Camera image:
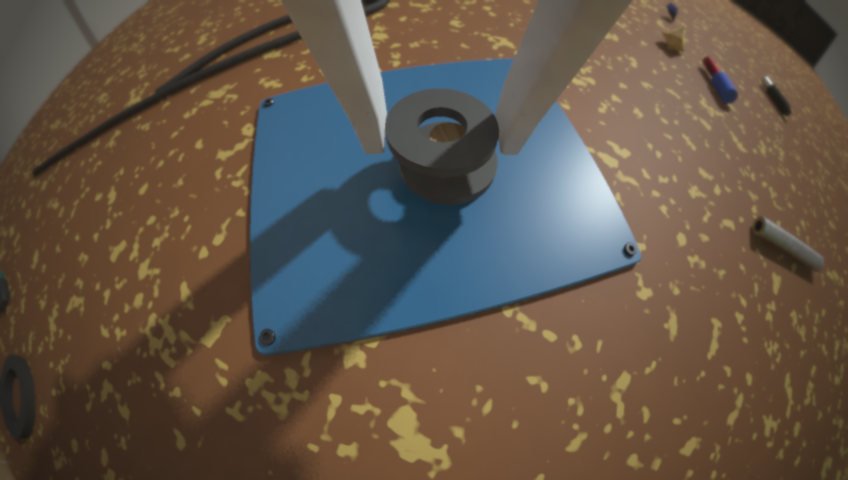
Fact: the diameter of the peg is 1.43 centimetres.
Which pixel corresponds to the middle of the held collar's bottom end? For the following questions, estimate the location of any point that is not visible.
(441, 133)

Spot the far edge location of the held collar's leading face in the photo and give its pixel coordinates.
(445, 98)

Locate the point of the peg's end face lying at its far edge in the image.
(451, 122)

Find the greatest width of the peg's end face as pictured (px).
42 px

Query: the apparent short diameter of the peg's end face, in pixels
30 px

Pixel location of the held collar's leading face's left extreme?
(386, 129)

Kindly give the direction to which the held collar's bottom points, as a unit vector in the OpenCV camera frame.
[-0.01, 0.42, 0.91]

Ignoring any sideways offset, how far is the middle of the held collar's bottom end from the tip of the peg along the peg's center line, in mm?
3.5 mm

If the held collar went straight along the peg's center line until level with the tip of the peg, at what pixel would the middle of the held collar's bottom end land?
(441, 140)

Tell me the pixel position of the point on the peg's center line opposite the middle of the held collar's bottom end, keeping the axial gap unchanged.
(451, 129)

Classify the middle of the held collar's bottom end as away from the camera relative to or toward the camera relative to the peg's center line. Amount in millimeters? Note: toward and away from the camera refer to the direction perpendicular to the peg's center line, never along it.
toward, 2.1 mm

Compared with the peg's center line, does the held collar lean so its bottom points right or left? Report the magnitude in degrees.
0°
